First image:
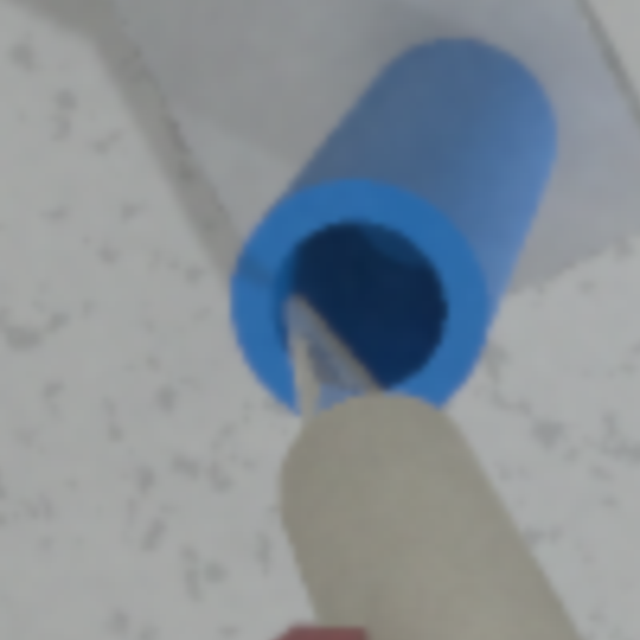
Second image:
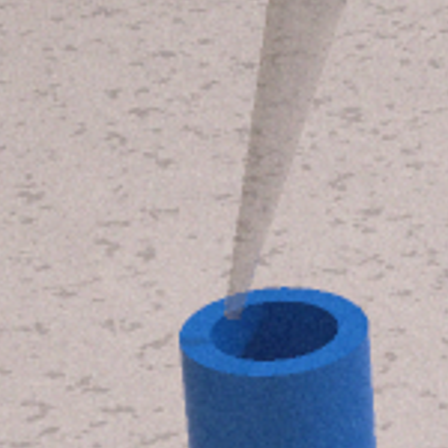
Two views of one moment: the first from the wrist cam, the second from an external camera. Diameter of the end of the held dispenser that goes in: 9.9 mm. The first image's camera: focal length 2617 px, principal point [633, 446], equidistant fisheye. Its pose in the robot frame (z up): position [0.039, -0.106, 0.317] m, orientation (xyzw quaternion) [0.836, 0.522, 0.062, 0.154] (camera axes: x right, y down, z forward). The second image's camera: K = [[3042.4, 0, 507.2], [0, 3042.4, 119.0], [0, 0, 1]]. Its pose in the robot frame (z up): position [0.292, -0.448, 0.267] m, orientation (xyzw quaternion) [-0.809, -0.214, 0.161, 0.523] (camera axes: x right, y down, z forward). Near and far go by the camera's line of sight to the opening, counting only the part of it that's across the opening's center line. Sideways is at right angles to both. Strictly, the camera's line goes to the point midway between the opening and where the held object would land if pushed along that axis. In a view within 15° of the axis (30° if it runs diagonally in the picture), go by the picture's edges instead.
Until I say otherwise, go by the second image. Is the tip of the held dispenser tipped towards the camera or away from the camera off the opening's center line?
Towards
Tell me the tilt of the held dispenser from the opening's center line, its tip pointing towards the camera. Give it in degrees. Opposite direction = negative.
6
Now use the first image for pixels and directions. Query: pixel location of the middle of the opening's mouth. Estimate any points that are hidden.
[358, 307]
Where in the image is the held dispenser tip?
[295, 306]
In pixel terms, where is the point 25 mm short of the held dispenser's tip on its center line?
[335, 394]
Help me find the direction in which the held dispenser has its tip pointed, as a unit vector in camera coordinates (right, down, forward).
[-0.25, -0.34, 0.90]
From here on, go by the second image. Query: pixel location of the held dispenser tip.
[231, 317]
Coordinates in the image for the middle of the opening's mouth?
[274, 330]
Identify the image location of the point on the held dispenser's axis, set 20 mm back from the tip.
[266, 171]
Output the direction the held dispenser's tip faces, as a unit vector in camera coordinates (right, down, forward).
[-0.24, 0.93, 0.26]
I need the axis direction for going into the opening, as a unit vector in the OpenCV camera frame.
[0.04, 0.92, 0.40]
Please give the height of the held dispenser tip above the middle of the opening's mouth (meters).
0.003
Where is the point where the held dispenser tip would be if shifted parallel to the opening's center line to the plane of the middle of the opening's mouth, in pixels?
[233, 339]
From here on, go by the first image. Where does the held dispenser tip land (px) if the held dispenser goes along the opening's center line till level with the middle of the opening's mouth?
[301, 296]
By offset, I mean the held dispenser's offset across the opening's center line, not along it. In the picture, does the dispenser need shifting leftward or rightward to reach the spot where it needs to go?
It needs shifting rightward.
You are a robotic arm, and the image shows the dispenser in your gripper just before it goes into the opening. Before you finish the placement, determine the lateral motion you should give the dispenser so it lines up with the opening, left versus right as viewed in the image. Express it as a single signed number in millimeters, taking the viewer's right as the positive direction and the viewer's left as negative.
+5 mm
